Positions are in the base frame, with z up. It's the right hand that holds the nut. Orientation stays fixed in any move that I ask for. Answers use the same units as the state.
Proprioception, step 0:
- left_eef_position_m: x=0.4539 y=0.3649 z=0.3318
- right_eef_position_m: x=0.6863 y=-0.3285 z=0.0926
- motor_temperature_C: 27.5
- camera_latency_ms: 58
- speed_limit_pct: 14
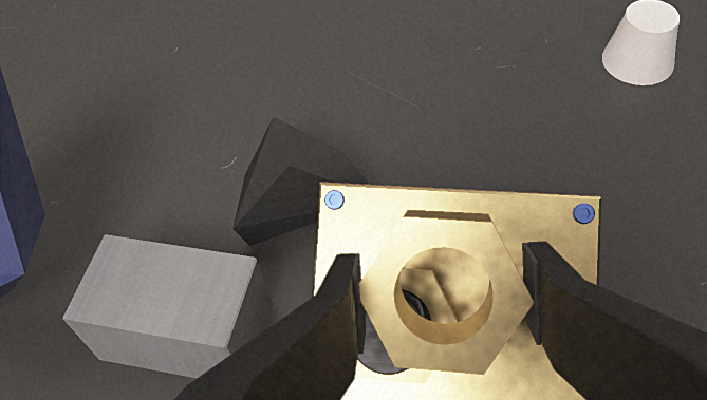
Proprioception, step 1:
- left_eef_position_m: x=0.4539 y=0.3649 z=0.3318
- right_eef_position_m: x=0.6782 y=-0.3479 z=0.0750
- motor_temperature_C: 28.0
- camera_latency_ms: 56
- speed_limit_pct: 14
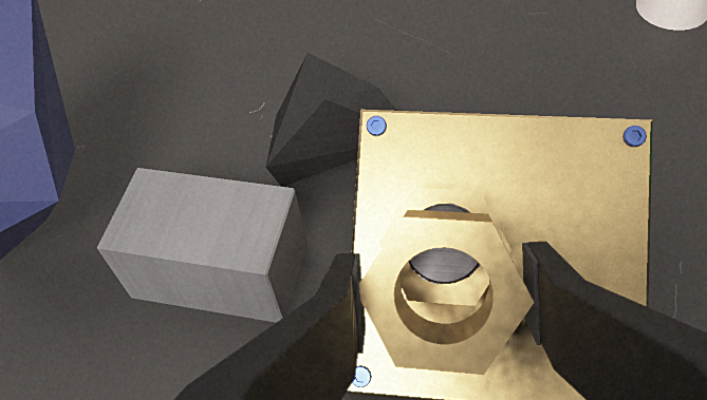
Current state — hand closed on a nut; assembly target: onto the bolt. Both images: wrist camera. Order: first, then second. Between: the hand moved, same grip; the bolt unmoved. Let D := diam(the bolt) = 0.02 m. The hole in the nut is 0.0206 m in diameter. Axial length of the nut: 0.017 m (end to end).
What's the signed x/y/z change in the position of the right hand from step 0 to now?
x=-0.0081 y=-0.0194 z=-0.0176
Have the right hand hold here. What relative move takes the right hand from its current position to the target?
x=0.0000 y=0.0000 z=0.0000
